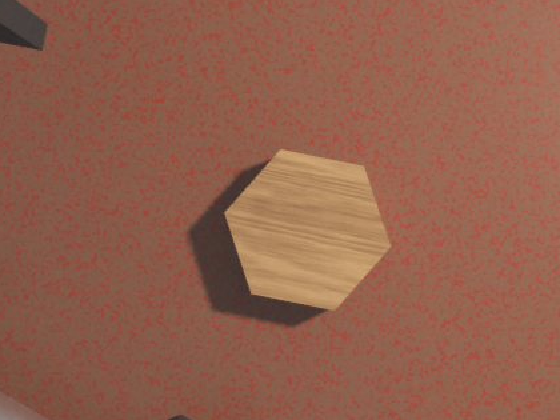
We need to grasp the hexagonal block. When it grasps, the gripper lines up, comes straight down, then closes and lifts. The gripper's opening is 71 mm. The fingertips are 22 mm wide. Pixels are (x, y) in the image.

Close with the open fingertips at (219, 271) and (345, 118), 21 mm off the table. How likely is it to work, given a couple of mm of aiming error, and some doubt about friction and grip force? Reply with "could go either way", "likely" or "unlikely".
unlikely
